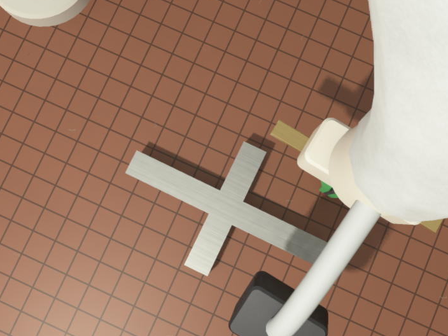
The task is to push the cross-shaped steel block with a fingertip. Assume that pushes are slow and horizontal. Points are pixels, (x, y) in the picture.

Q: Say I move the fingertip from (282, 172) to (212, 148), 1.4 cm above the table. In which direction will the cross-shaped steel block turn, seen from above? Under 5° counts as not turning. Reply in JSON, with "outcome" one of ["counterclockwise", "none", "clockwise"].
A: {"outcome": "counterclockwise"}
